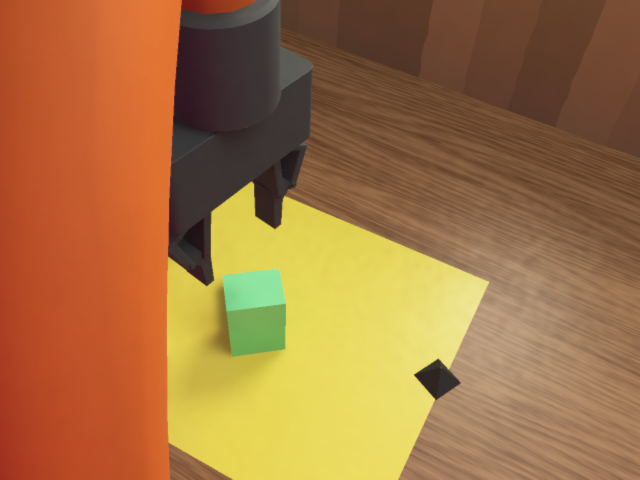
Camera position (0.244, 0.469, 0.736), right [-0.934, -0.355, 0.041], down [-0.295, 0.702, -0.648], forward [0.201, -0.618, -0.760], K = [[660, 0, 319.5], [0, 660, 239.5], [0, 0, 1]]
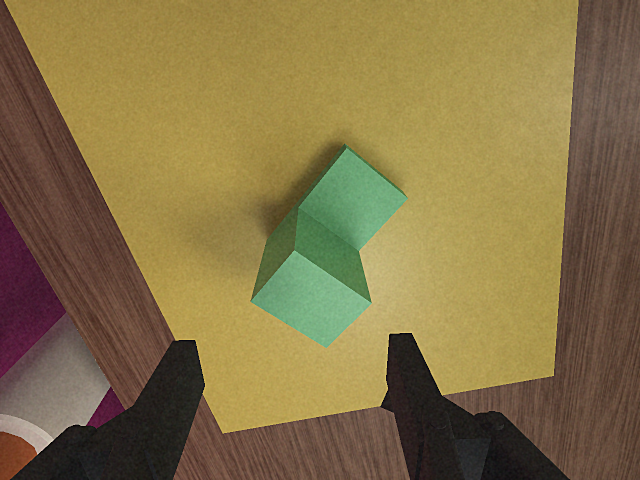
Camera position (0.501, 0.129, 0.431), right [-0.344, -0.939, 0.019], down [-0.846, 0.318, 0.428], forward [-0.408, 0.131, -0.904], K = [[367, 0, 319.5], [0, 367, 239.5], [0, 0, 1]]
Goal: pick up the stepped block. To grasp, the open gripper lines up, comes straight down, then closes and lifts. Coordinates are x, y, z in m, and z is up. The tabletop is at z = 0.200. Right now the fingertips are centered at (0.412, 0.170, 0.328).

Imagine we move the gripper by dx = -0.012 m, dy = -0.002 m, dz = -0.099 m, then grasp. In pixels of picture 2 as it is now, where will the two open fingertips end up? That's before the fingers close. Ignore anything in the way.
(256, 260) and (366, 257)

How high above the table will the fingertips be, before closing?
0.028 m

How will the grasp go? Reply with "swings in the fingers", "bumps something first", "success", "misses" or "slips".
success

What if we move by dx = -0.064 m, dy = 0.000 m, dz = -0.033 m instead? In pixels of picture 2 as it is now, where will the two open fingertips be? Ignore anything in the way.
(276, 404) and (408, 400)

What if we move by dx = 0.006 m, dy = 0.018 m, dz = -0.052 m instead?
(192, 288) and (331, 284)

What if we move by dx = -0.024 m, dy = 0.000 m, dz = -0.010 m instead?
(234, 386) and (398, 380)

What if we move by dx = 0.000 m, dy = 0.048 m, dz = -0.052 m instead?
(144, 315) and (278, 311)

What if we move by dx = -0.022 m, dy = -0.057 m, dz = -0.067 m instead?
(349, 272) and (477, 268)
